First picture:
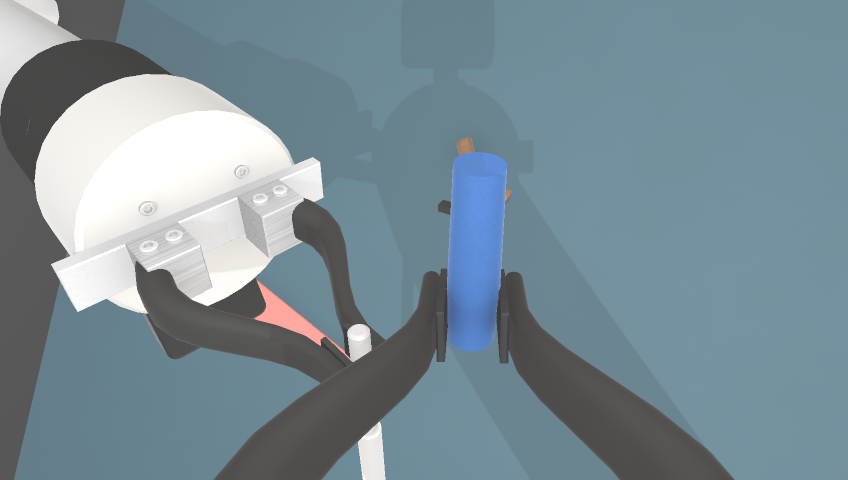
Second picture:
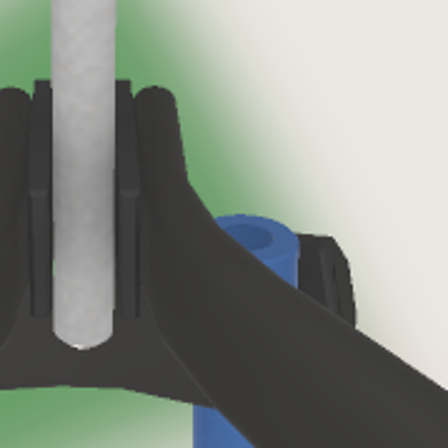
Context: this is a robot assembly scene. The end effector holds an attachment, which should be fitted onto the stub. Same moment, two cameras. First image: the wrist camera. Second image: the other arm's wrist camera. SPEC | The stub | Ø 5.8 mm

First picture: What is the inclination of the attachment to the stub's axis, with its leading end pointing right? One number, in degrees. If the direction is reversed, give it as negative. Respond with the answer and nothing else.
1
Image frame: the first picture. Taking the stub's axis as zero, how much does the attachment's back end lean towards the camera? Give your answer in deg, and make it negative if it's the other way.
-2
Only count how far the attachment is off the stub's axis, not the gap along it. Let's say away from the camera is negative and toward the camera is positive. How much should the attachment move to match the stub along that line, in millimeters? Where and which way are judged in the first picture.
-3.2 mm
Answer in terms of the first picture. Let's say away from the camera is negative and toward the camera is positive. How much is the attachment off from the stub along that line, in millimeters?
+3.2 mm
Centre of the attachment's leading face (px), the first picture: [470, 334]
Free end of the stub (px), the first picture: [358, 329]
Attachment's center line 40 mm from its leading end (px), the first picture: [478, 197]
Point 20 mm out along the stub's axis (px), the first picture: [352, 271]
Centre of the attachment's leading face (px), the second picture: [245, 237]
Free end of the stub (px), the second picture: [83, 336]
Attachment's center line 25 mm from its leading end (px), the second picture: [241, 430]
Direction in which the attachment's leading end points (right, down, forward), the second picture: [-0.03, -0.96, -0.28]
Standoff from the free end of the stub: 1.2 mm
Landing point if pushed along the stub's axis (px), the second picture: [245, 227]
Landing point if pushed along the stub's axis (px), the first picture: [470, 338]
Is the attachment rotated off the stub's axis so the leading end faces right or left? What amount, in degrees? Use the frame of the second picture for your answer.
Left, 1°
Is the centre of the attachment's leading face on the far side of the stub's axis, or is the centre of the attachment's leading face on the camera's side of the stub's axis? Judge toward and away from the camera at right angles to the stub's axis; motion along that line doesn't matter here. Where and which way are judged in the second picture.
Far side
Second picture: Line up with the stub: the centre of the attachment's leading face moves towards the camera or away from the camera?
Towards
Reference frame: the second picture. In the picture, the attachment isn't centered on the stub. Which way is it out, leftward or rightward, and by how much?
Rightward, 16.5 mm
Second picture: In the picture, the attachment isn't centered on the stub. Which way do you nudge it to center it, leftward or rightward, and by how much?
Leftward, 16.5 mm
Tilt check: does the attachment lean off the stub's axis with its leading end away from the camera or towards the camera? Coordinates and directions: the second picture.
Away
